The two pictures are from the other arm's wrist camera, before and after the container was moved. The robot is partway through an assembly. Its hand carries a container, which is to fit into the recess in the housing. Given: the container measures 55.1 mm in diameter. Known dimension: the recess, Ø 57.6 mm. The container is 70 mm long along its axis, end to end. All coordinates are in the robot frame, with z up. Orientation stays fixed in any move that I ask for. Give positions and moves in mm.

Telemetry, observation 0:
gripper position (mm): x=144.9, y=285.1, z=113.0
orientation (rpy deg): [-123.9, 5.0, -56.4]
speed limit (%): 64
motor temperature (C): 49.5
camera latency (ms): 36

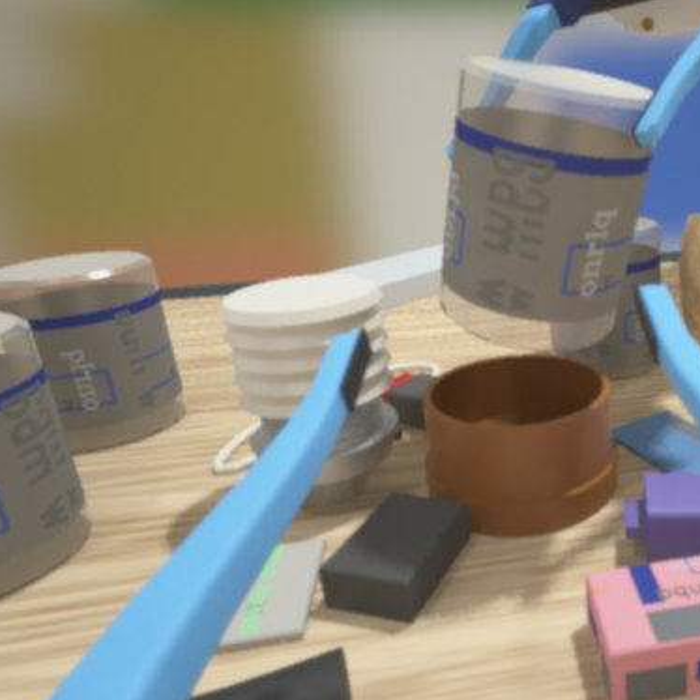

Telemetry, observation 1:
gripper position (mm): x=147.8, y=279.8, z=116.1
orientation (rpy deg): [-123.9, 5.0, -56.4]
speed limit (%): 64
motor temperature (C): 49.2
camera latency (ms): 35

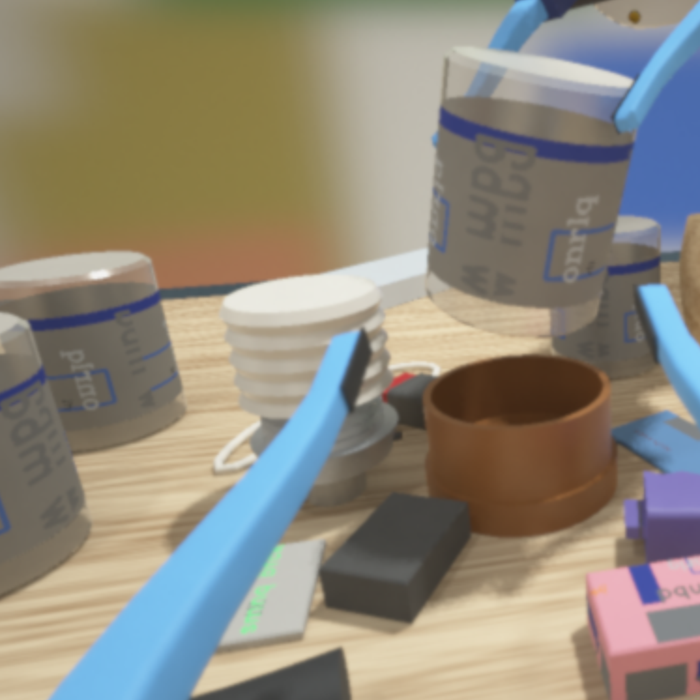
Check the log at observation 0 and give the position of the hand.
x=144.9, y=285.1, z=113.0
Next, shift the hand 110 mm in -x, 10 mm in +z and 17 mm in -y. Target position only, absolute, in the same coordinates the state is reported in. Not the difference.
x=37.8, y=262.8, z=126.1
